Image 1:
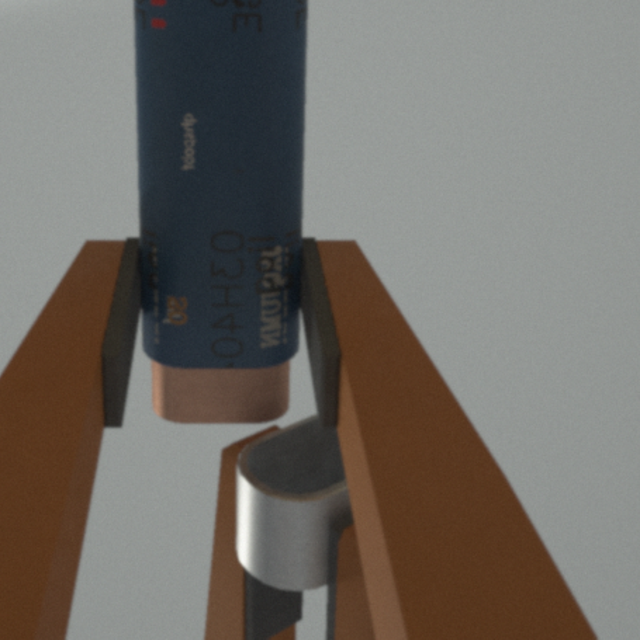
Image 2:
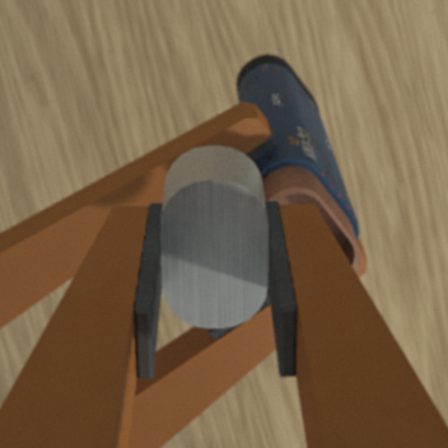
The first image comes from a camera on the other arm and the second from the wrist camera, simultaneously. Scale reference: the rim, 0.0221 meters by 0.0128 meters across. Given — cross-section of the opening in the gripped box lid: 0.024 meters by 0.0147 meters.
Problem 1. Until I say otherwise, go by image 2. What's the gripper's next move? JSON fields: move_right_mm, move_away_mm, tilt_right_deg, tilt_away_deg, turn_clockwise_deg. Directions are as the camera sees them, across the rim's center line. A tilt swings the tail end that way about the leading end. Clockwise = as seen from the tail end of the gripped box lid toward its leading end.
{"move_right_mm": 16.7, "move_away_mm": 8.1, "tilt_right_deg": 0, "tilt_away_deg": 0, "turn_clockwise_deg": -36}
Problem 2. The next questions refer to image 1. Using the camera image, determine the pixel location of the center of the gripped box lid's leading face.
(320, 451)
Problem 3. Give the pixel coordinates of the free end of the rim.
(220, 402)
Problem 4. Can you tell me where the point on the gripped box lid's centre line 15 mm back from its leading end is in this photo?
(317, 534)
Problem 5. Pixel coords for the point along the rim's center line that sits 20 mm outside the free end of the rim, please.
(220, 507)
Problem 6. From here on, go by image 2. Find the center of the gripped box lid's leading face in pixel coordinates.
(214, 215)
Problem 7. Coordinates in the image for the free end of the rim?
(310, 239)
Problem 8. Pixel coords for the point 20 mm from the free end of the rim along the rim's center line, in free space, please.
(323, 295)
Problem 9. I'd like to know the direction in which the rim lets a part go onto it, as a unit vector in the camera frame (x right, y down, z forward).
[0.00, -0.29, 0.96]
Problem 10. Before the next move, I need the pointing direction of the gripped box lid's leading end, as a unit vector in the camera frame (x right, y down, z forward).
[0.00, -0.29, 0.96]
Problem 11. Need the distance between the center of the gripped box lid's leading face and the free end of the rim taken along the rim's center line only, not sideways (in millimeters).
2.1 mm
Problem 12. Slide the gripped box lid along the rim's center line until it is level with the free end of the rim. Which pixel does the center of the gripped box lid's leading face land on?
(213, 210)
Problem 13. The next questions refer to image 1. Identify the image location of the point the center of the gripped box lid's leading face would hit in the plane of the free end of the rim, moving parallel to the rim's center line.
(321, 439)
